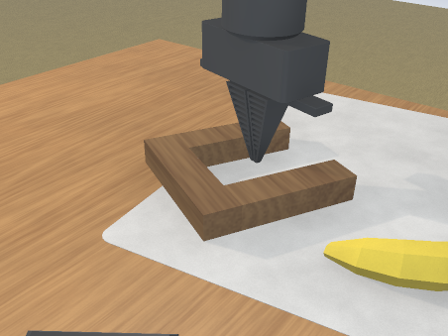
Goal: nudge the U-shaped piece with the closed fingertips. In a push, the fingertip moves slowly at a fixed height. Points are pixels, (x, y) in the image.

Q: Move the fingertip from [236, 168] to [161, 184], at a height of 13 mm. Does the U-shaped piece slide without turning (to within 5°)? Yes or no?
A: Yes
